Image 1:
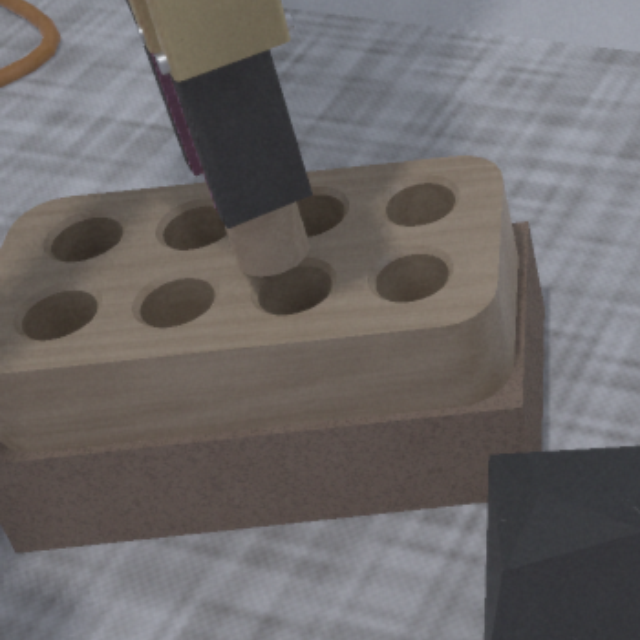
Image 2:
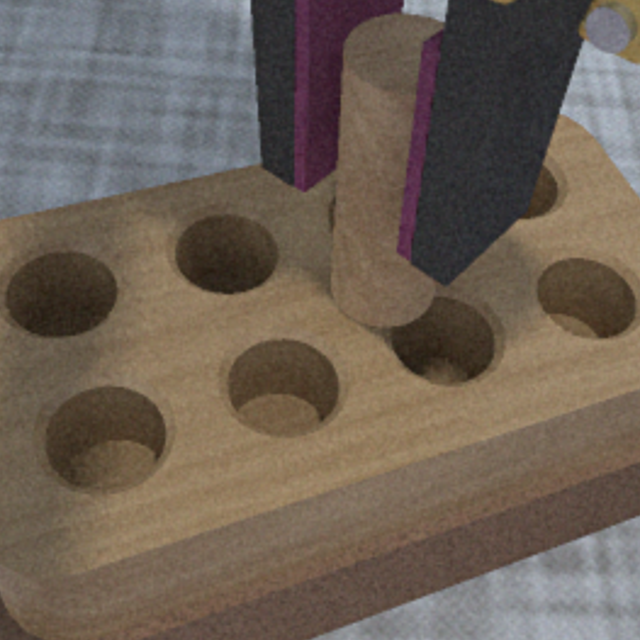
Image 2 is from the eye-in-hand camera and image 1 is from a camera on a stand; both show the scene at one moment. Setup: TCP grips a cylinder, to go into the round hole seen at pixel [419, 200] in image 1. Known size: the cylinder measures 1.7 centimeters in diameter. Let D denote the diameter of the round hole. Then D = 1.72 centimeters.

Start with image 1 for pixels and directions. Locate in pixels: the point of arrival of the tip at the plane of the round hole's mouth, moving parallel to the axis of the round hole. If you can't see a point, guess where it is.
(274, 256)
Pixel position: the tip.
(273, 254)
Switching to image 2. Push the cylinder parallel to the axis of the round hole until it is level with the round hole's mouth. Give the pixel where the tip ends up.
(382, 288)
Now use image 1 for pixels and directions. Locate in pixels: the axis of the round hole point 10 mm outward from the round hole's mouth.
(411, 168)
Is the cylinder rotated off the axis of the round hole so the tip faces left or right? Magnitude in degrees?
1° right
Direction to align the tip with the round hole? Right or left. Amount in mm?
36.5 mm right
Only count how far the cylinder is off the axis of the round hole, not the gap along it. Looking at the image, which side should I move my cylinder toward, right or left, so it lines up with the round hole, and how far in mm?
Right, 36.5 mm
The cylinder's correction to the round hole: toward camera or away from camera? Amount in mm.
Away from camera, 6.5 mm.
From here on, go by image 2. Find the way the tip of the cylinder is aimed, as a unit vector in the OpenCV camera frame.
[-0.05, 0.64, 0.77]
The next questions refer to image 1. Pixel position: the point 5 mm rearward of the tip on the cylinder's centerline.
(268, 237)
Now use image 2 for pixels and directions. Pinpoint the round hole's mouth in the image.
(514, 178)
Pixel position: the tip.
(382, 286)
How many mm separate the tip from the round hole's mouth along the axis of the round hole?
0.7 mm
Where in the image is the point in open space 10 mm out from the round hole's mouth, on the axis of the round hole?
(527, 139)
